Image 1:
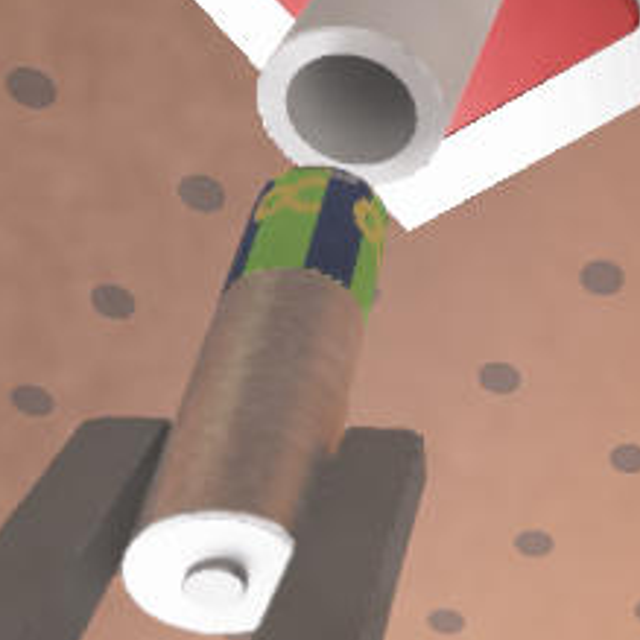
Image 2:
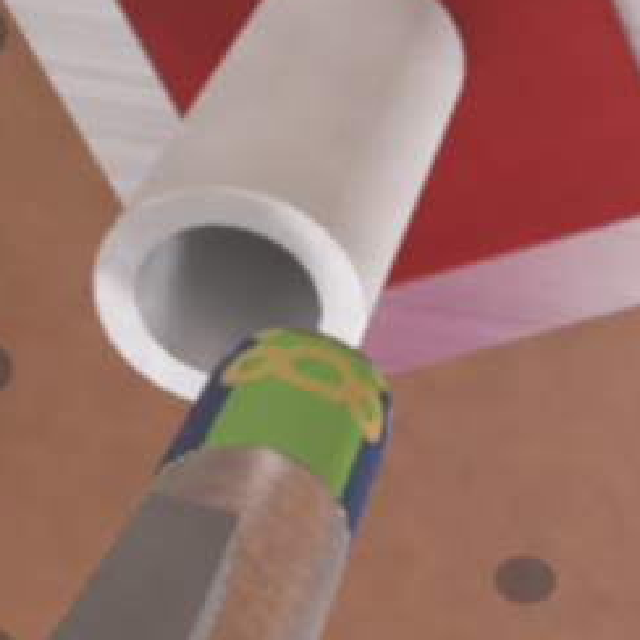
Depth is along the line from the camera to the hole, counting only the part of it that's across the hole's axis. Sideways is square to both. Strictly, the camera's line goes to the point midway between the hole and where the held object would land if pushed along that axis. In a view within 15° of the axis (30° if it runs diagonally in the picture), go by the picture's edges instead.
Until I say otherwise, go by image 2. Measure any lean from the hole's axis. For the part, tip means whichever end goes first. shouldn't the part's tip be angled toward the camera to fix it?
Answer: yes

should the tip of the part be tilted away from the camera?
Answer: no

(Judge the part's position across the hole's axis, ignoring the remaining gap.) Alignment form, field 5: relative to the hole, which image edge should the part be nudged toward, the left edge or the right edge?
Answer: Left edge

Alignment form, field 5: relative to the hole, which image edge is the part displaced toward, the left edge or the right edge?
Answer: Right edge
